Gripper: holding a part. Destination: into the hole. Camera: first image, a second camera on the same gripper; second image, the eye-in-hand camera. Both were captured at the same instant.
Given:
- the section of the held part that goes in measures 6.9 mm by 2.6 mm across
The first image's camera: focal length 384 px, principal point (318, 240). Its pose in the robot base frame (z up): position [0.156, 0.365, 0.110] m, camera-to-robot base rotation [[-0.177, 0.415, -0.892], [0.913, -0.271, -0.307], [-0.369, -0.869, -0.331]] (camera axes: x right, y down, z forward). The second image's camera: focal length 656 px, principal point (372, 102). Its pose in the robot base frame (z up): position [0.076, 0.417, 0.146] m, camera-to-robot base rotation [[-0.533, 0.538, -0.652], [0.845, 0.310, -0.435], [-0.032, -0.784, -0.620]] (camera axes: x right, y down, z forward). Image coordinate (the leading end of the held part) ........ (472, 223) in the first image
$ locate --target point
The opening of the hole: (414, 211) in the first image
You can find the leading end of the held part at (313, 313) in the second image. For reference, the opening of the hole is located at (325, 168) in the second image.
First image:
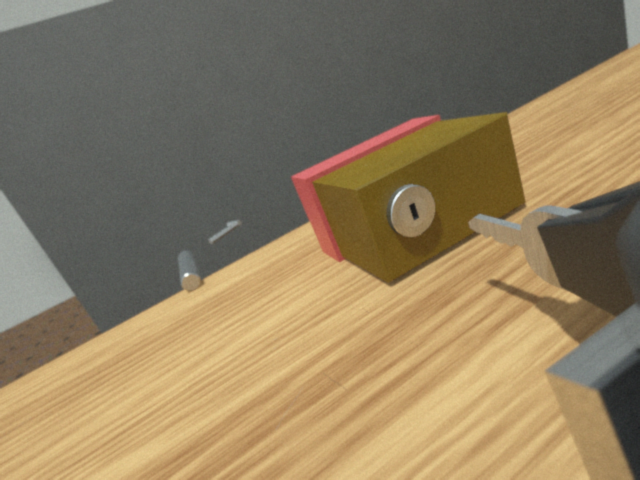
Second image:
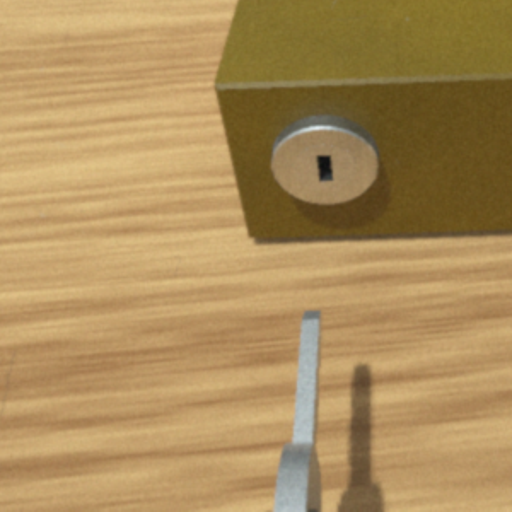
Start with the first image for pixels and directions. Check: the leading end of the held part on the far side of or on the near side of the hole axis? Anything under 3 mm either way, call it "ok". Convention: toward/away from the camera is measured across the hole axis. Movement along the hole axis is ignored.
ok
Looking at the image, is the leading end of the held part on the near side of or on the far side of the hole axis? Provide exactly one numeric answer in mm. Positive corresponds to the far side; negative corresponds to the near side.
-1.0
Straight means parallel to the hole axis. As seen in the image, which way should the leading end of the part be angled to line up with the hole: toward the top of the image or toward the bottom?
bottom
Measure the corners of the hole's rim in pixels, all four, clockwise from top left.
(408, 205), (414, 202), (419, 217), (413, 220)
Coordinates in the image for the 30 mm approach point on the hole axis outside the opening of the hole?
(464, 223)
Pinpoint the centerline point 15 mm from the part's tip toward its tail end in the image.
(508, 234)
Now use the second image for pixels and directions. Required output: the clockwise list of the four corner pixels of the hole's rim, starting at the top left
(316, 155), (331, 154), (333, 180), (319, 181)
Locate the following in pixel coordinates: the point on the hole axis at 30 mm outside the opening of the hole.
(318, 294)
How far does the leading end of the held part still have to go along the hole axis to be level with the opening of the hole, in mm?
34.2 mm
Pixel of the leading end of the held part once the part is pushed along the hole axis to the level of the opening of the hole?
(322, 165)
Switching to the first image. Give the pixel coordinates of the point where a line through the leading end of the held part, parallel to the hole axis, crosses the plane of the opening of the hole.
(412, 210)
